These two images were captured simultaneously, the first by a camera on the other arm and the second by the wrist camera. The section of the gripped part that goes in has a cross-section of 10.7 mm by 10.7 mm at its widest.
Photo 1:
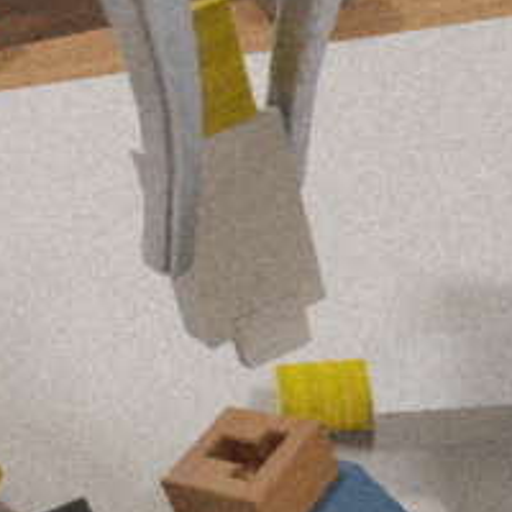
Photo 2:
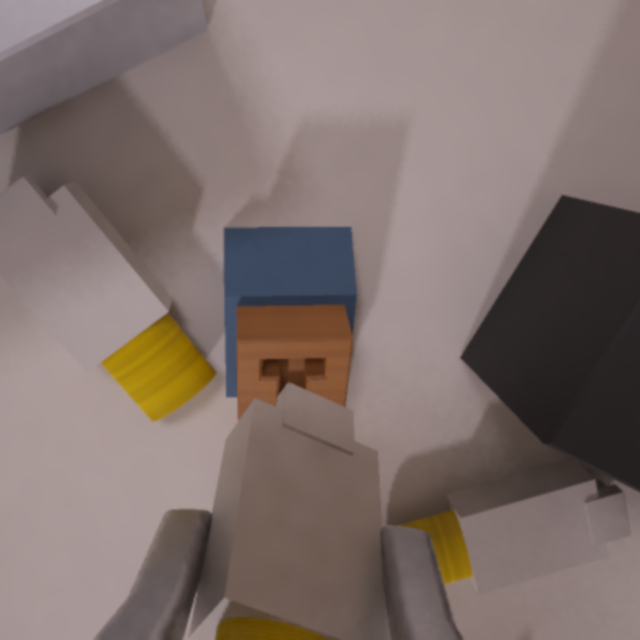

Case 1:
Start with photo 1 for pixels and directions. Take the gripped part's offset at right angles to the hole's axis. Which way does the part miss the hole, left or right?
right
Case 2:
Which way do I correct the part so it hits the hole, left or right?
left
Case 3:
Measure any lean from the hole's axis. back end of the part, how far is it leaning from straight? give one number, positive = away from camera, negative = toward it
+7°
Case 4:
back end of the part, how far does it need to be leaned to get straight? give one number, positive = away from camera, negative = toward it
-7°
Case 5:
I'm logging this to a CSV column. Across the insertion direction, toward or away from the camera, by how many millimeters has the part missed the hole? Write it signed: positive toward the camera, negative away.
8.7
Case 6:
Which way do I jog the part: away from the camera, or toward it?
away
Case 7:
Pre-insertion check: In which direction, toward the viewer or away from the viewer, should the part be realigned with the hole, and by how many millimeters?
Away from the viewer, 8.7 mm
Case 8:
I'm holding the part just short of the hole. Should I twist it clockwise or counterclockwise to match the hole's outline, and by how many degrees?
Counterclockwise, 26 degrees.
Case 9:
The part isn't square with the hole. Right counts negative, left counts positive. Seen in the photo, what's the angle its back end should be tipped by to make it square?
5°
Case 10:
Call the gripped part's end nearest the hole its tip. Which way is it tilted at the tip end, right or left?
left
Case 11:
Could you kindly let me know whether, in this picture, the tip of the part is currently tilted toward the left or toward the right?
The tip is tilted toward the left.
